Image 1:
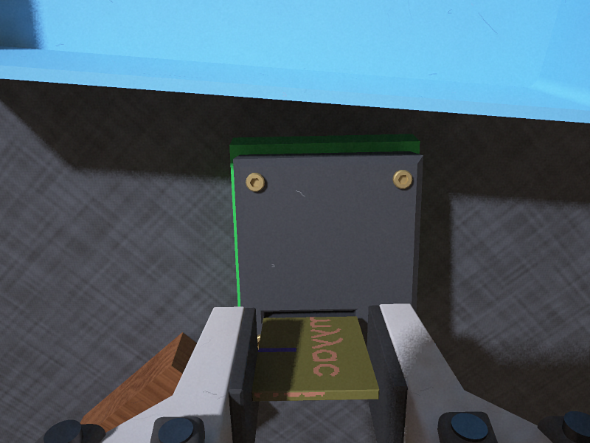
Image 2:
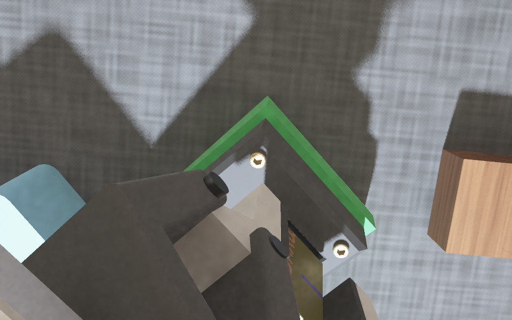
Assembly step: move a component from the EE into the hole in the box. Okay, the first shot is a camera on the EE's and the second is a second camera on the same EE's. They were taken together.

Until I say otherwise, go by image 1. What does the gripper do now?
It's lined up and straight, so guide it straight in.

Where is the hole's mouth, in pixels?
[309, 316]

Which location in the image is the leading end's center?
[310, 320]

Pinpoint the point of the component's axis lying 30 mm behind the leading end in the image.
[315, 389]

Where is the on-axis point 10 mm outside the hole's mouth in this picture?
[311, 334]

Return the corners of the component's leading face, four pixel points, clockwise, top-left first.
[263, 317], [356, 316], [356, 323], [263, 325]

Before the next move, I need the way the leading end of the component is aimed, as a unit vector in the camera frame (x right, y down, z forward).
[0.00, -0.23, 0.97]

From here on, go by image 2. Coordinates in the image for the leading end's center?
[292, 236]

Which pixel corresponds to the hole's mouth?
[293, 231]

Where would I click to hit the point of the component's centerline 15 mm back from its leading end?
[289, 264]

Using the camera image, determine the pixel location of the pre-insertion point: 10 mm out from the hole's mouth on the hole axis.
[291, 249]

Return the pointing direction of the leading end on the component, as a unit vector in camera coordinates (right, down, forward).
[0.12, -0.34, 0.93]

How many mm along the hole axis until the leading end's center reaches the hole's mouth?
3 mm

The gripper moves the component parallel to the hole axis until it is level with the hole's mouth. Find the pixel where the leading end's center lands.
[293, 231]

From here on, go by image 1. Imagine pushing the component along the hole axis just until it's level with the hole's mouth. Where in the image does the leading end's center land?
[309, 316]
